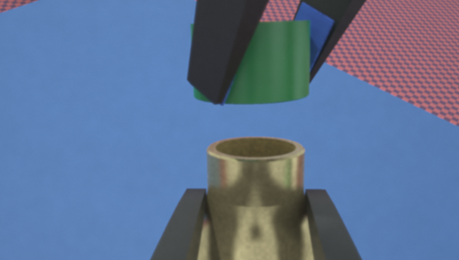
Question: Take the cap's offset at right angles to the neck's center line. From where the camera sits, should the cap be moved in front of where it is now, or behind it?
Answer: behind
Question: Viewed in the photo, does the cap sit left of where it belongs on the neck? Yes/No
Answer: Yes
